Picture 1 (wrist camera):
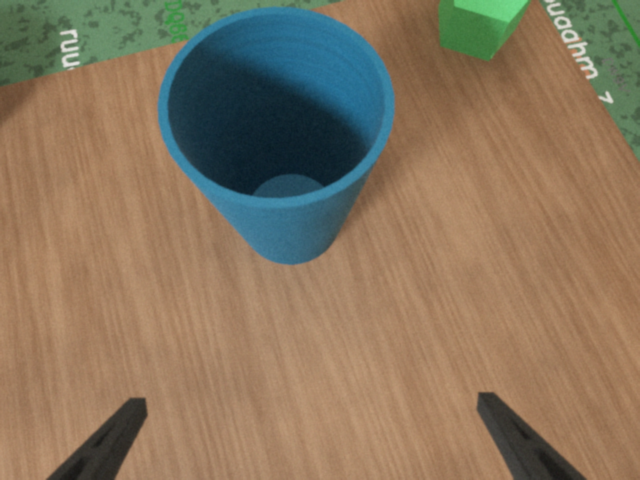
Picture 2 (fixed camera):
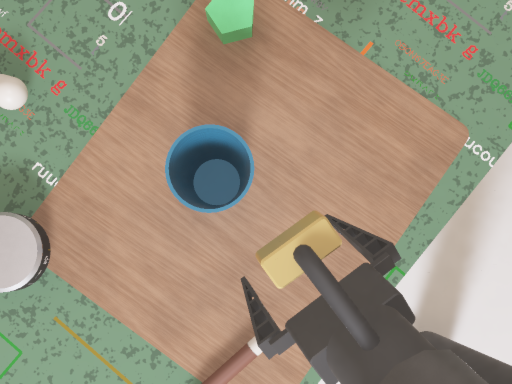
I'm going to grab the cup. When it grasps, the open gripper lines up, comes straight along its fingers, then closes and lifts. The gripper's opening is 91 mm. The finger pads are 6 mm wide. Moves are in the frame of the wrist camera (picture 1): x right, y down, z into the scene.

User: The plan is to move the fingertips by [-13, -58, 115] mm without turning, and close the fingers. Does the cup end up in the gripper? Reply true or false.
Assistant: true

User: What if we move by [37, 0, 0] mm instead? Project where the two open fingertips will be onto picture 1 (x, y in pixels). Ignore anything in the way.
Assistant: [283, 406] and [611, 400]

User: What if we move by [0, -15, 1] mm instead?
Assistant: [148, 350] and [475, 345]

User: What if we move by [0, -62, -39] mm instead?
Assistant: [68, 154] and [545, 151]

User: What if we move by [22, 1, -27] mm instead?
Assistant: [203, 455] and [621, 447]
